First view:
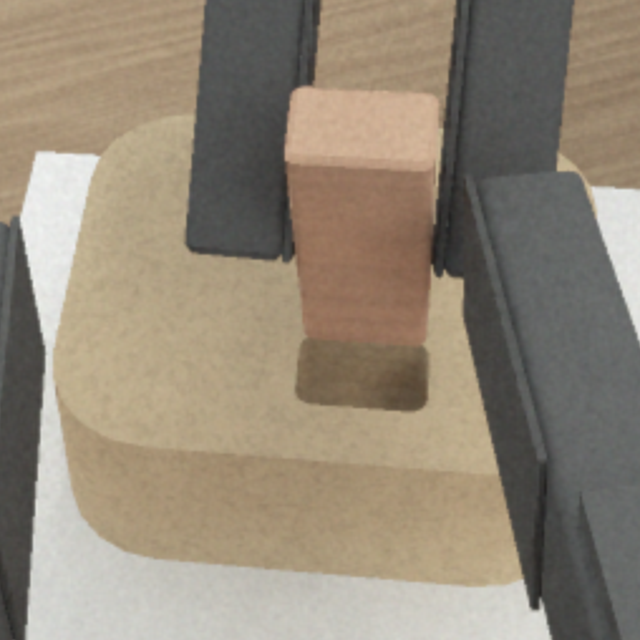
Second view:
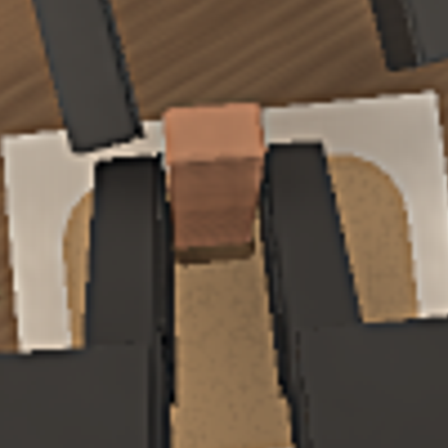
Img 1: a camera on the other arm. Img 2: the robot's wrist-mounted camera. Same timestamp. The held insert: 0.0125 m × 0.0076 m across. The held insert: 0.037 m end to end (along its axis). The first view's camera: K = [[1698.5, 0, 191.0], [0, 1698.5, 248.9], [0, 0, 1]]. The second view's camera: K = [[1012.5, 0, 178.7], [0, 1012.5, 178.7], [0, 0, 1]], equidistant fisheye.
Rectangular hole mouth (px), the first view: (362, 373)
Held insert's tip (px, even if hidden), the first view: (367, 311)
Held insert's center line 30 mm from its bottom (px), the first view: (363, 166)
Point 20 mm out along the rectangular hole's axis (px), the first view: (370, 253)
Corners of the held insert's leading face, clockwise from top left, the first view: (315, 279), (424, 287), (420, 343), (309, 335)
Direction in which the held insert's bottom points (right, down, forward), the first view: [0.10, 0.45, 0.88]
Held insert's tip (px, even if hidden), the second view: (210, 224)
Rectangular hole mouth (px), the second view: (212, 235)
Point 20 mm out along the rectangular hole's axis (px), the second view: (211, 226)
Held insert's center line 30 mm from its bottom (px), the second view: (213, 151)
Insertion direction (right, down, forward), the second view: [0.04, 0.13, 0.99]
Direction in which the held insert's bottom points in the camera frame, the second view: [0.02, 0.36, 0.93]
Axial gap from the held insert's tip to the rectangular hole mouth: 12 mm
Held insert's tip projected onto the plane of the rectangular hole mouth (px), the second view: (211, 229)
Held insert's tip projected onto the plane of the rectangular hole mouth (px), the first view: (362, 380)
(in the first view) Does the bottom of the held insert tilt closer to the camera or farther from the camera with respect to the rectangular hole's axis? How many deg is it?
Farther, 14°
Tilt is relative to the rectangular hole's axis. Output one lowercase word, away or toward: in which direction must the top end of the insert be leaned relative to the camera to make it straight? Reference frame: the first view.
away
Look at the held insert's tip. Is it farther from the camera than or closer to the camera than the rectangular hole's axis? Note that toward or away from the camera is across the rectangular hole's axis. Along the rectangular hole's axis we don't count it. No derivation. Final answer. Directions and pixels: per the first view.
Closer
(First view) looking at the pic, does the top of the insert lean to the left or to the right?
left
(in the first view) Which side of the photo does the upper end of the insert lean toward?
The left.
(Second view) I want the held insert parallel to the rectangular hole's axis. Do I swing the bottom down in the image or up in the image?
Up
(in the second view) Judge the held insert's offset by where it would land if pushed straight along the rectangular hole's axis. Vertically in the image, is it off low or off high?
High
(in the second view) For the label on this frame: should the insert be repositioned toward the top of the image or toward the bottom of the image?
Bottom
